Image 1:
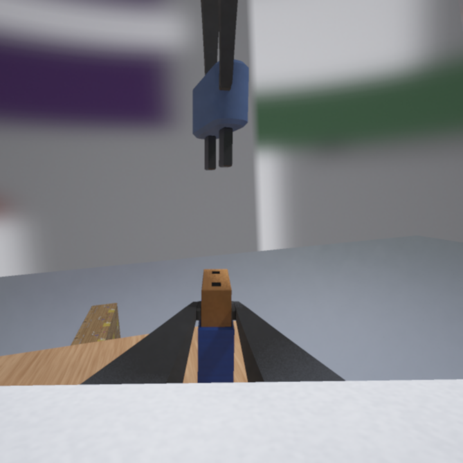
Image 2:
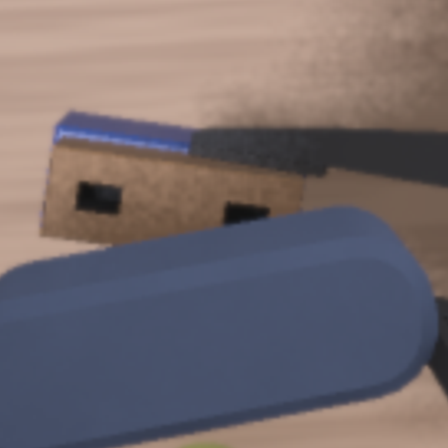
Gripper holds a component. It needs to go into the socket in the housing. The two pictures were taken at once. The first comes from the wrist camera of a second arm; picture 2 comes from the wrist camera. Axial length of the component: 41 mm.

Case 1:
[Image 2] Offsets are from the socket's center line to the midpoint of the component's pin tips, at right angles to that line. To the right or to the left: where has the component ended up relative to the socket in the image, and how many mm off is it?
To the right, 3.5 mm
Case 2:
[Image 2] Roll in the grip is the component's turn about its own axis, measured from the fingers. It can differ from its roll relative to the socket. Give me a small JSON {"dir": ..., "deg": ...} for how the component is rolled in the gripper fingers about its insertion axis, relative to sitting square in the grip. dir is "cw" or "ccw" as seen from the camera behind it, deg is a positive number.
{"dir": "ccw", "deg": 11}
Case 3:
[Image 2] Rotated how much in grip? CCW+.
+11°
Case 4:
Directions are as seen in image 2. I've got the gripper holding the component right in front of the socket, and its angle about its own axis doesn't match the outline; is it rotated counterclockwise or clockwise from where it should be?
It's rotated 18° counterclockwise from where it should be.
